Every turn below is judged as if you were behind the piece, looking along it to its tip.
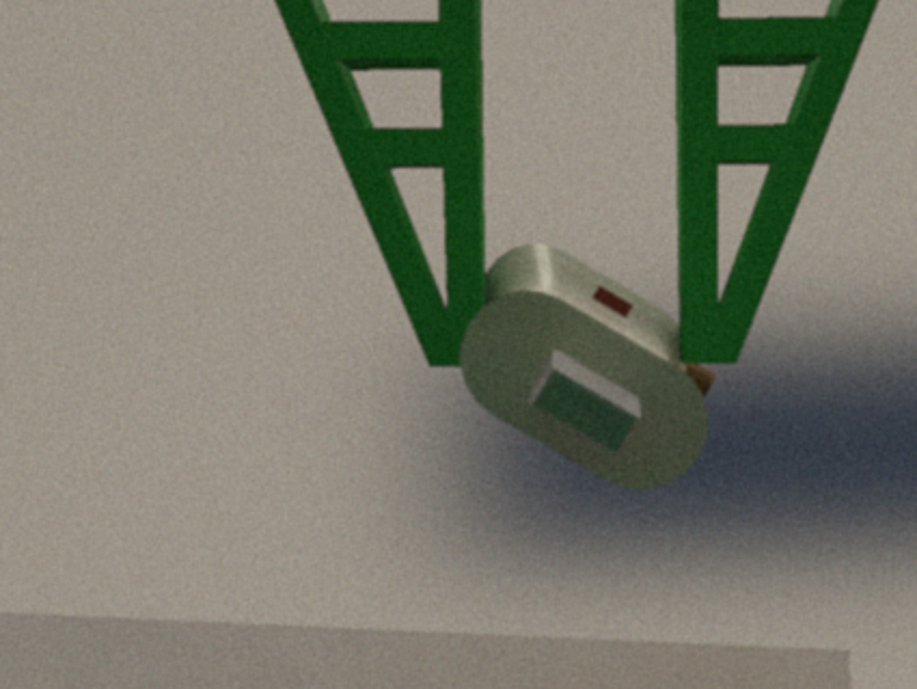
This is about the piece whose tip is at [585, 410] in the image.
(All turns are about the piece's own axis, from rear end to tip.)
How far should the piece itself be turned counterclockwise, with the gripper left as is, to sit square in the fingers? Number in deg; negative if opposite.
-31.2
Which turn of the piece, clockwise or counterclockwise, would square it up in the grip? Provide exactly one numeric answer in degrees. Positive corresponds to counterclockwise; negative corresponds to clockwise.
-31.2
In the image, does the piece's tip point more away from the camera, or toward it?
toward
